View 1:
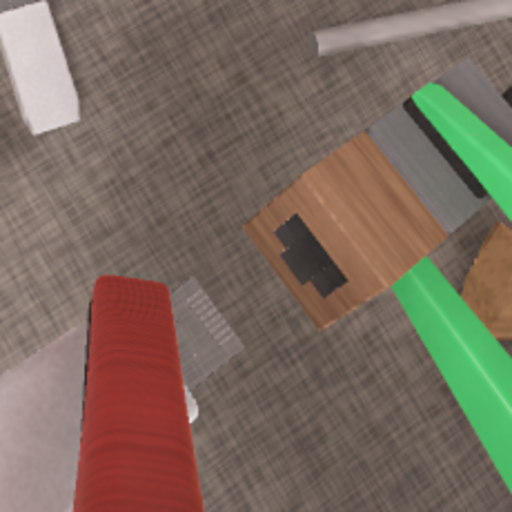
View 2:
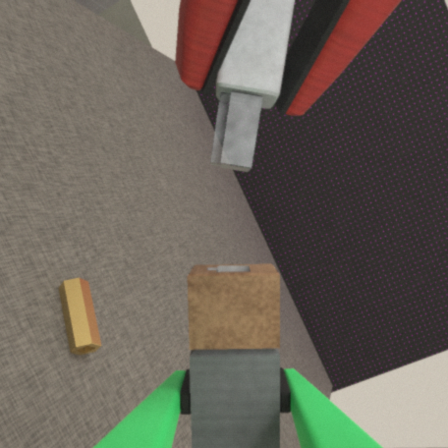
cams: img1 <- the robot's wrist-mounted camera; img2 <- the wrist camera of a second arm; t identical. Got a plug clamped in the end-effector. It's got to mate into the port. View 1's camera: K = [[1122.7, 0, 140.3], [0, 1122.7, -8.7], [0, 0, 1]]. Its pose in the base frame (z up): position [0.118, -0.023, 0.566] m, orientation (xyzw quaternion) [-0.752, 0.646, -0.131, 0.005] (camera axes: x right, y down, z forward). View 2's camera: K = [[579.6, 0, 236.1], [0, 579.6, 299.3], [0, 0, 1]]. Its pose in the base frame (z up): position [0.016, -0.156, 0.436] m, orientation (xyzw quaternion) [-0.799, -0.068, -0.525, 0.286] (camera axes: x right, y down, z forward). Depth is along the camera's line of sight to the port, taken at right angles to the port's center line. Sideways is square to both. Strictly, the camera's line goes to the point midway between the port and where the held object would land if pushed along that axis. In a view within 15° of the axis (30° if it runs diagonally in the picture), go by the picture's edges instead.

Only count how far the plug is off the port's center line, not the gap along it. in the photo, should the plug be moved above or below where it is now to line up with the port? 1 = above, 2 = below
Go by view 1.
2
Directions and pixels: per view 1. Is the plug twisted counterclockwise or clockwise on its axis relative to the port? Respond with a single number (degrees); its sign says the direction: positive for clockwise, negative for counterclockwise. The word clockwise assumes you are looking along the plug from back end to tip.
-1
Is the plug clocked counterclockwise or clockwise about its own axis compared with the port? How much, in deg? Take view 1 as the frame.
counterclockwise, 1°
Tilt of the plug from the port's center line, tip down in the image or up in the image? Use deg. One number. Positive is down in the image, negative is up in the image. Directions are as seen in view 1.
1
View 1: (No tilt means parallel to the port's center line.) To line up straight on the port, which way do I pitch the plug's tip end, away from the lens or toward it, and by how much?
Toward the lens, 10°
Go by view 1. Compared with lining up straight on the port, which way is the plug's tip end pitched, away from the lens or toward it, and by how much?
Away from the lens, 10°
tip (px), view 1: (207, 321)
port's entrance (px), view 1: (310, 256)
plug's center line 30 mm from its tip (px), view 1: (56, 433)
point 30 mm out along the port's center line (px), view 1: (172, 363)
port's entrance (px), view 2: (233, 268)
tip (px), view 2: (235, 168)
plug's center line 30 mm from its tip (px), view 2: (257, 25)
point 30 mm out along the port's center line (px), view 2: (231, 130)
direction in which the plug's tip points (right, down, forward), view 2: [-0.16, 0.98, 0.15]
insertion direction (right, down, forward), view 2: [0.01, 0.99, 0.16]
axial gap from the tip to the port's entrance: 22.1 mm
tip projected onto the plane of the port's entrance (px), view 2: (236, 267)
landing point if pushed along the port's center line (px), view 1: (305, 245)
